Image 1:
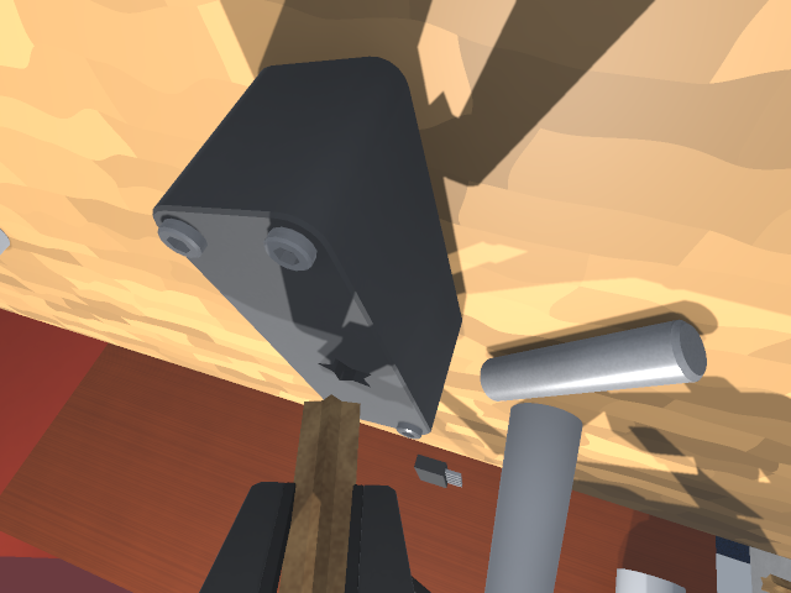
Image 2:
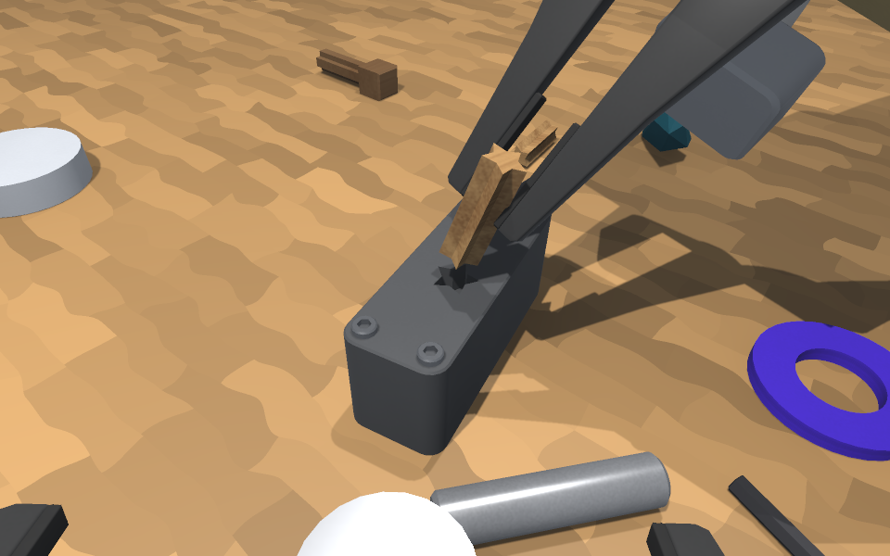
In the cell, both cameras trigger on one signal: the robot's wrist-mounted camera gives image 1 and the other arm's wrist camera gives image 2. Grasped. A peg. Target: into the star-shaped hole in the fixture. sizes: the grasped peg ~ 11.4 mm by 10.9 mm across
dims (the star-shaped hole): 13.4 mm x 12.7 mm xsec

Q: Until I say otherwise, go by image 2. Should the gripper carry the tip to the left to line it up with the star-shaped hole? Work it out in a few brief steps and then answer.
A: Tip at x=459, y=254, star-shaped hole at x=455, y=277
Gap along the axis ≈ 8.0 mm
Pushed straight in, it lands at x=458, y=276
Its miss has a component of 2.9 px to the right
Scale that way ≈ 3.5 px/mm
Offset = 2.9 / 3.5 = 0.8 mm
=> Yes
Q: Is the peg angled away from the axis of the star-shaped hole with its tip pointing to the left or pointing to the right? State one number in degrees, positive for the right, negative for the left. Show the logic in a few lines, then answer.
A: Tip at x=459, y=254
30 mm back along its center line: x=498, y=172
If it were straight, that would be at x=464, y=158
The difference has a component of 34.9 px to the right
At about 4.12 px/mm, that's 34.9 / 4.12 = 8.5 mm
Its rear end leans asin(8.5 / 30) = 16° that way, so its tip points to the left
=> -16
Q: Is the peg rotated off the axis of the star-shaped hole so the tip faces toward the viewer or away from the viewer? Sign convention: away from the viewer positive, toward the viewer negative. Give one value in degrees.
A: +8
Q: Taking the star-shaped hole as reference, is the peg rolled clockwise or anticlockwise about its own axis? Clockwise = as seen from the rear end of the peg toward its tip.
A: Clockwise
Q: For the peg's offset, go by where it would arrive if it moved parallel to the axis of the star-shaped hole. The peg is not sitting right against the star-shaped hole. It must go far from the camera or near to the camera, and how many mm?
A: Near to the camera, by 0.8 mm.
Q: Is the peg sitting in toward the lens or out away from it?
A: out
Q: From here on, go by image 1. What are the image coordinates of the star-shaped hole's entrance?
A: x=346, y=373
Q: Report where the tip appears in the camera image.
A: x=333, y=405
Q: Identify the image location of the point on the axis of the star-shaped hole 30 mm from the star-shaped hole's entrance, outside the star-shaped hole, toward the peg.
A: x=288, y=517
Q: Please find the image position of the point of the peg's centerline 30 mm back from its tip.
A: x=317, y=575
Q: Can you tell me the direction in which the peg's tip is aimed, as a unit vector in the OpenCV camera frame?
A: [0.02, -0.82, 0.57]
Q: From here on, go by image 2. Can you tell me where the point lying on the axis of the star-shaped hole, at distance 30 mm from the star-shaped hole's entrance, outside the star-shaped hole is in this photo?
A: x=459, y=187
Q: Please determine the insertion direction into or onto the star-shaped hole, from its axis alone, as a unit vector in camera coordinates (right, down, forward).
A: [-0.02, 0.76, 0.65]
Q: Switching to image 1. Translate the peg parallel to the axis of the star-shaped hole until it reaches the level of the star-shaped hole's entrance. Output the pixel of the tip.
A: x=346, y=371
